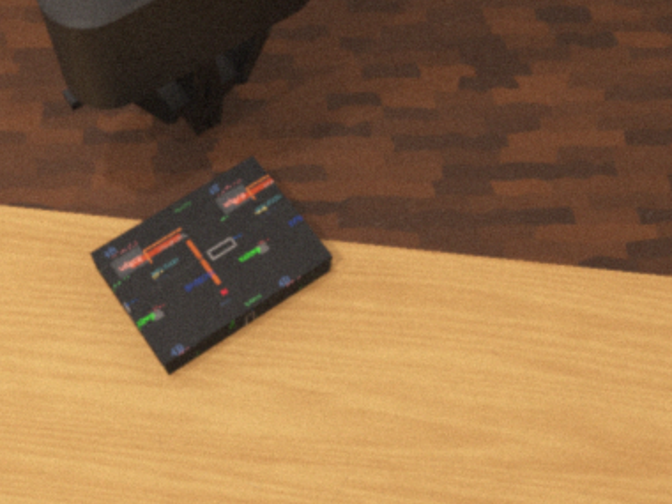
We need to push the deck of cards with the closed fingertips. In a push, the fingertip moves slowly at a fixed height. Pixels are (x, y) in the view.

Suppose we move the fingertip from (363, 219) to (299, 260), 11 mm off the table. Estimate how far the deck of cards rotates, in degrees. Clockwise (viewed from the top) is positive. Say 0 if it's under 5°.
8
